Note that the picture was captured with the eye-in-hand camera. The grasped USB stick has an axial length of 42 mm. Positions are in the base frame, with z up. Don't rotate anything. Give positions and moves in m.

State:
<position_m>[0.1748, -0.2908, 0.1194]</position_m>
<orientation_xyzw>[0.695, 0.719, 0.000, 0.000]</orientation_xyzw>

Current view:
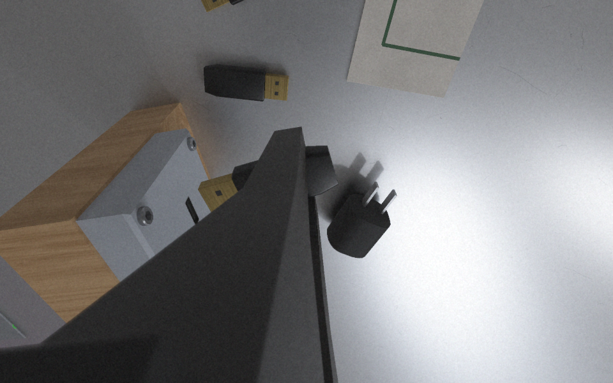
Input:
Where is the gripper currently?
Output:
[0.1748, -0.2908, 0.1194]
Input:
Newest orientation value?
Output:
[0.695, 0.719, 0.000, 0.000]
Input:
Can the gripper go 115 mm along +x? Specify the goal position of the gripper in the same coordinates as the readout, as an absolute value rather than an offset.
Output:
[0.2898, -0.2908, 0.1194]
